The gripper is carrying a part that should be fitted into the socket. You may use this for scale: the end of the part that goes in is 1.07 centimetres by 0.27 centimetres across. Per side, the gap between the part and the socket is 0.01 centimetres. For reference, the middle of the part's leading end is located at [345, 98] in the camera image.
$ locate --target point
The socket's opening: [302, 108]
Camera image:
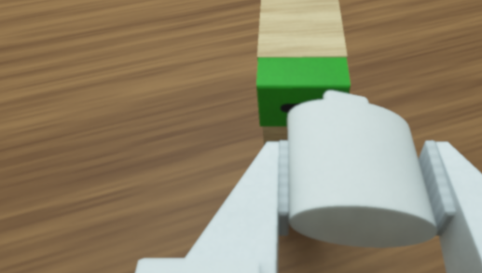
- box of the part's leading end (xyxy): [323, 89, 368, 106]
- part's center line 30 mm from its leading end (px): [362, 211]
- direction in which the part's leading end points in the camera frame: [-0.01, -0.78, 0.63]
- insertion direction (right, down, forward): [-0.01, -0.78, 0.63]
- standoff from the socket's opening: 2 mm
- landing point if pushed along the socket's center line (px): [344, 90]
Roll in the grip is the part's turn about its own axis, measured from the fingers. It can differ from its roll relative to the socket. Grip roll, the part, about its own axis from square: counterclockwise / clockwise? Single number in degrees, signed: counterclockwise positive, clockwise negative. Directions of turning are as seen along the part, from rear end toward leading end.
-15
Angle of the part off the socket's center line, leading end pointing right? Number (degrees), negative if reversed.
0
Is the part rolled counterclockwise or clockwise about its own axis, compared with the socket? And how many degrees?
clockwise, 15 degrees
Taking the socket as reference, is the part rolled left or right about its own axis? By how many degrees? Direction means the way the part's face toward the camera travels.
right, 15 degrees
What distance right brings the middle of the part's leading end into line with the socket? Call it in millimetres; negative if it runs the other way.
-10
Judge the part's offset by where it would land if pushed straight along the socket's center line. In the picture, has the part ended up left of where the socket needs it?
No
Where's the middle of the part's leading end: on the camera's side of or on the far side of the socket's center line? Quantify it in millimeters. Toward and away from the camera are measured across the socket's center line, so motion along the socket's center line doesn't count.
camera's side, 4 mm
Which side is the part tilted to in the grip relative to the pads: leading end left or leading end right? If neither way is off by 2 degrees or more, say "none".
none
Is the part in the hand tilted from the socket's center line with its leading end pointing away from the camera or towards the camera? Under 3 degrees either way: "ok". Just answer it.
ok
